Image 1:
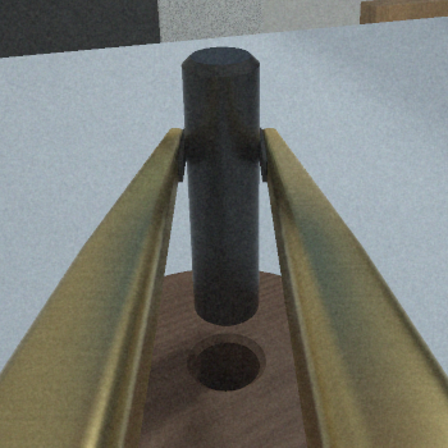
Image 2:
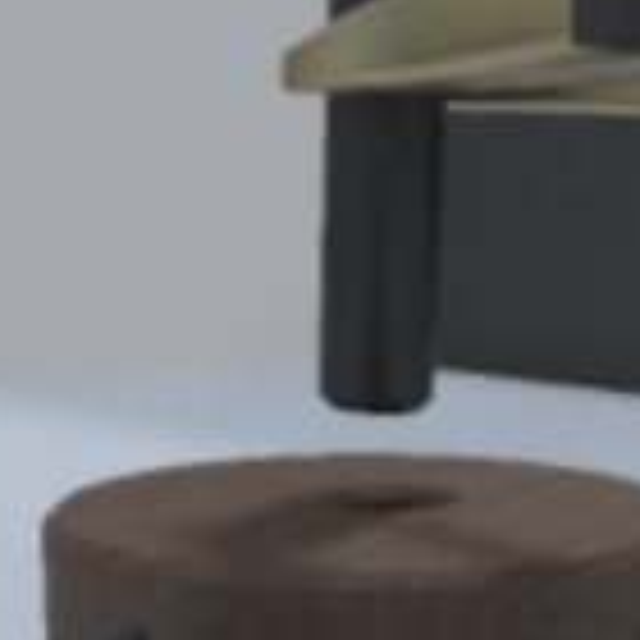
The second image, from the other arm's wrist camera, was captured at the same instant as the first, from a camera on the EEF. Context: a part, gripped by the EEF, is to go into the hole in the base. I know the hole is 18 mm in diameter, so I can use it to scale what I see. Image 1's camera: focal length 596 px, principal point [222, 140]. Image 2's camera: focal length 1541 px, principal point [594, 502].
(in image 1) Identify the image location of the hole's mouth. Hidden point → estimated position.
[226, 360]
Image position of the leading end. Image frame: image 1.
[226, 308]
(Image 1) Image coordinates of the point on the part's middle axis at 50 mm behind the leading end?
[222, 143]
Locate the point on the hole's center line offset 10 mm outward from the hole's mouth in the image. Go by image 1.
[225, 331]
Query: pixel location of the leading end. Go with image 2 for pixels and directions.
[375, 408]
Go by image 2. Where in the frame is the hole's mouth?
[390, 497]
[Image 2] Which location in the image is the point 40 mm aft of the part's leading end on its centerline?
[384, 136]
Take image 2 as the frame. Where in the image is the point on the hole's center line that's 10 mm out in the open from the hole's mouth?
[391, 430]
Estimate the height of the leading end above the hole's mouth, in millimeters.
12.6 mm
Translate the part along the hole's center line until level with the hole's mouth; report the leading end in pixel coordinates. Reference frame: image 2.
[375, 490]
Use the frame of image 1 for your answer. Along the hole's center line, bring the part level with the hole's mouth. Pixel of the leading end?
[228, 345]
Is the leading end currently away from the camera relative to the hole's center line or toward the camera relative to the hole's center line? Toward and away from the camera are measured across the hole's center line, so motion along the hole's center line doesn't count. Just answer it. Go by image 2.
Away
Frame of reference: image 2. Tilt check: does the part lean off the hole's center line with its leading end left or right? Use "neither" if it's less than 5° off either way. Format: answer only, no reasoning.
neither
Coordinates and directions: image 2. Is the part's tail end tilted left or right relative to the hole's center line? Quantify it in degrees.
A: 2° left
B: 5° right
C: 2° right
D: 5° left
C
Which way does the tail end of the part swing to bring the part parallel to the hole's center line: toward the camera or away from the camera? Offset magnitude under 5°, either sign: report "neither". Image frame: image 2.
neither
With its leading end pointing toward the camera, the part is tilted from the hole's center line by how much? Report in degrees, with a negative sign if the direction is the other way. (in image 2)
-1
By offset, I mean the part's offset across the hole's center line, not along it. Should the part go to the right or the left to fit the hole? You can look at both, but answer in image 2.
It should go to the right.
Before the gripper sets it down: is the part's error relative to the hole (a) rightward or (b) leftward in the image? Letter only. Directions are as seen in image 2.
b
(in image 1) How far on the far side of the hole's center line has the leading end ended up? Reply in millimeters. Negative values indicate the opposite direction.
+5.9
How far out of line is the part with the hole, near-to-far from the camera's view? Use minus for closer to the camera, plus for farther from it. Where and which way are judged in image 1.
+5.9 mm
